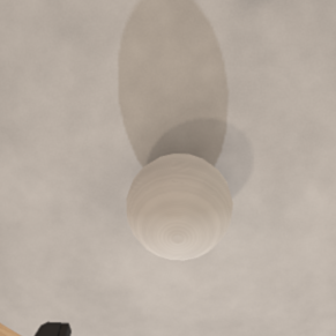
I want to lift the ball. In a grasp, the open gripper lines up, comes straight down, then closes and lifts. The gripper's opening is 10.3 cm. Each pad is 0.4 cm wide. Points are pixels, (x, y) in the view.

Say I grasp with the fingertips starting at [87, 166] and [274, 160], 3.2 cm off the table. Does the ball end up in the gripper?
No
